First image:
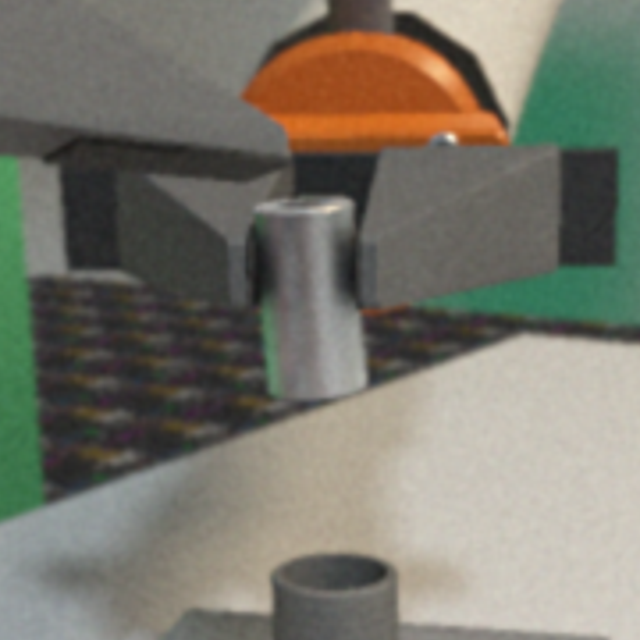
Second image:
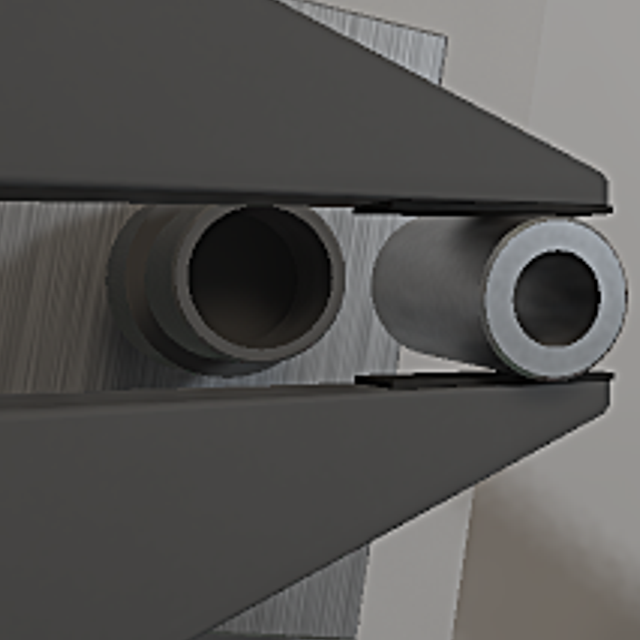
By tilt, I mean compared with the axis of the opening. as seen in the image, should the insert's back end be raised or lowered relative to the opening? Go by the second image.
it should be raised.
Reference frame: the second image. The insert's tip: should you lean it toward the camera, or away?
away
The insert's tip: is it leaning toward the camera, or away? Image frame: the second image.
toward
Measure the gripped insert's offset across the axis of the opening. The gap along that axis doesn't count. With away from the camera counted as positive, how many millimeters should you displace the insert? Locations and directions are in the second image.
-8.5 mm
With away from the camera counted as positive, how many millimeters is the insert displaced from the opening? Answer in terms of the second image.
8.5 mm
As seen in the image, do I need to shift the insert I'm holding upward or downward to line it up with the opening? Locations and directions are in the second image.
upward
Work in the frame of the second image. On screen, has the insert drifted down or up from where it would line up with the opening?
Down
